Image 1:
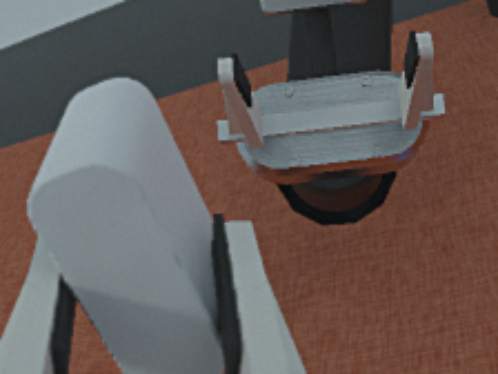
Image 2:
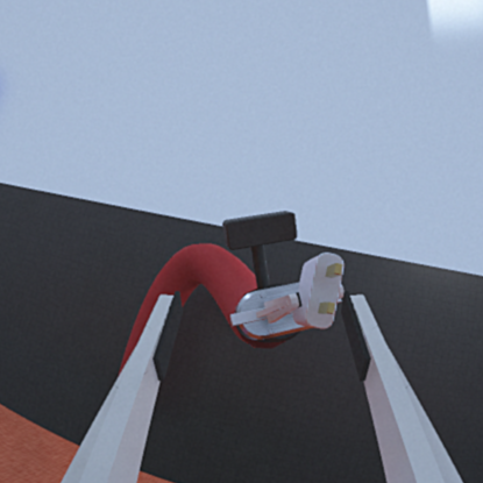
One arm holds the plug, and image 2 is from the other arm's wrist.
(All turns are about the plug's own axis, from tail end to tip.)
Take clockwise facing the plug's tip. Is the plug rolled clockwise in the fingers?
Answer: Yes
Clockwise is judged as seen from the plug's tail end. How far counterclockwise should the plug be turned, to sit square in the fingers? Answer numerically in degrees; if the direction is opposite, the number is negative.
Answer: -25
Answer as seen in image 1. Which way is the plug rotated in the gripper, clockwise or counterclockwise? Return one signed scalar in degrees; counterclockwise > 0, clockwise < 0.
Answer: 25
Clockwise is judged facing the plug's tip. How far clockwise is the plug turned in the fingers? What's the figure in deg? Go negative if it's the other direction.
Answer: 25
